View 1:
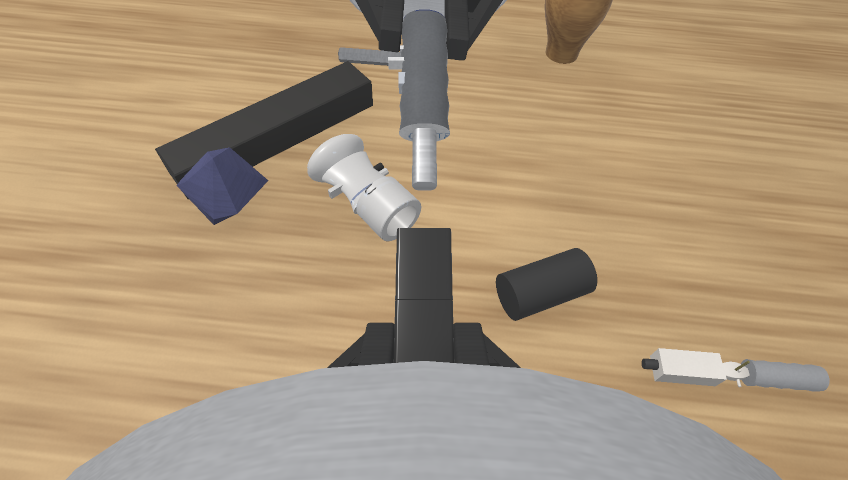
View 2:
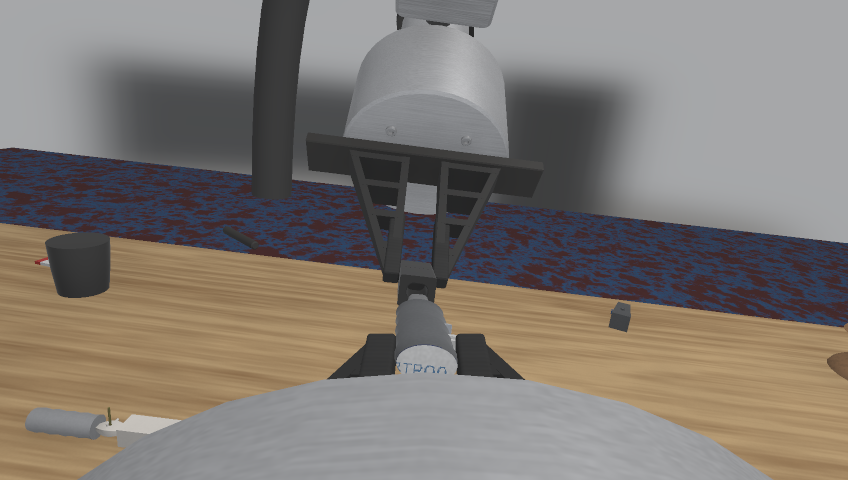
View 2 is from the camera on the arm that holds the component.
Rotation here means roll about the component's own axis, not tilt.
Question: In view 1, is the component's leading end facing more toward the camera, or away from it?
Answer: toward
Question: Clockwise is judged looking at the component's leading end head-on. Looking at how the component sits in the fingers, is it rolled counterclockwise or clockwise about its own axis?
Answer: counterclockwise
